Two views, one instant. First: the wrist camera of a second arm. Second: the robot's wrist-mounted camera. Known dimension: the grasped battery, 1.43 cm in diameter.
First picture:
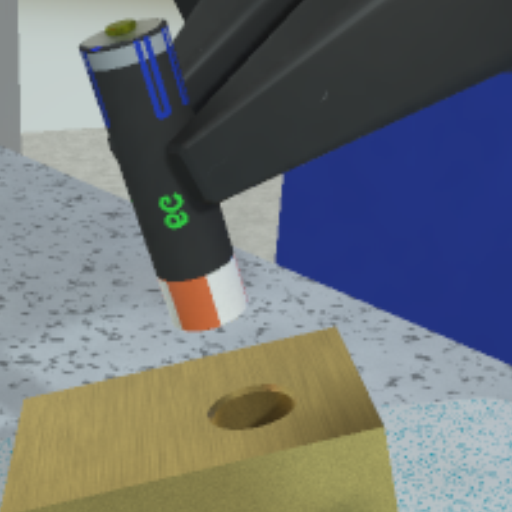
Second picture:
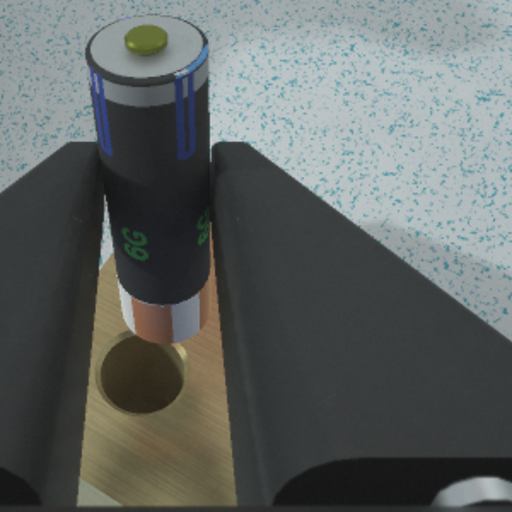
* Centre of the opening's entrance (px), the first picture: [252, 406]
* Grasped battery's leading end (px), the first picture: [210, 312]
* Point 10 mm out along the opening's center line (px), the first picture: [241, 358]
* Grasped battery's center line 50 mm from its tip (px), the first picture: [122, 32]
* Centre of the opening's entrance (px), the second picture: [142, 370]
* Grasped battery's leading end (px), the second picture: [166, 307]
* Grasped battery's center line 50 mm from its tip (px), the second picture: [146, 44]
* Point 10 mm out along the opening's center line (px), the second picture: [140, 343]
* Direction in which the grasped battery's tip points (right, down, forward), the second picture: [0.05, 0.73, 0.68]
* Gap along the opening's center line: 1.90 cm
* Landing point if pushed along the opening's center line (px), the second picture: [167, 362]
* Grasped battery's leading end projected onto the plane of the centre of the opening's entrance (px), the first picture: [232, 403]
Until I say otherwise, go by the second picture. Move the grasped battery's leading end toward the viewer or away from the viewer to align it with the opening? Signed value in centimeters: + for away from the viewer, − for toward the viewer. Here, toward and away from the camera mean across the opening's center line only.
-0.13
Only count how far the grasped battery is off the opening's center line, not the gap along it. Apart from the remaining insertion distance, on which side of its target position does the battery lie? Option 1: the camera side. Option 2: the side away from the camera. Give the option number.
2
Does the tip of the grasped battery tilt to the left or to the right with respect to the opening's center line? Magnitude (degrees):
Right, 2°
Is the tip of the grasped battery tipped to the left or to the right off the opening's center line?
Right
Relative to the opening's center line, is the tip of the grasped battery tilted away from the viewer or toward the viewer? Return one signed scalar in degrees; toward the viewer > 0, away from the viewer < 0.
+5
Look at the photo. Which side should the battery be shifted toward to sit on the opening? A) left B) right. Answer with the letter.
A
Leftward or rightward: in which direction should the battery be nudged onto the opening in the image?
Leftward
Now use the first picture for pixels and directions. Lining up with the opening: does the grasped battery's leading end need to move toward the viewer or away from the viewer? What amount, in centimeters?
Toward, 0.31 cm
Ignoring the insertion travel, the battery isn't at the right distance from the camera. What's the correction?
Bring it closer to the camera.
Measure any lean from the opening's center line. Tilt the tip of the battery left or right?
Left
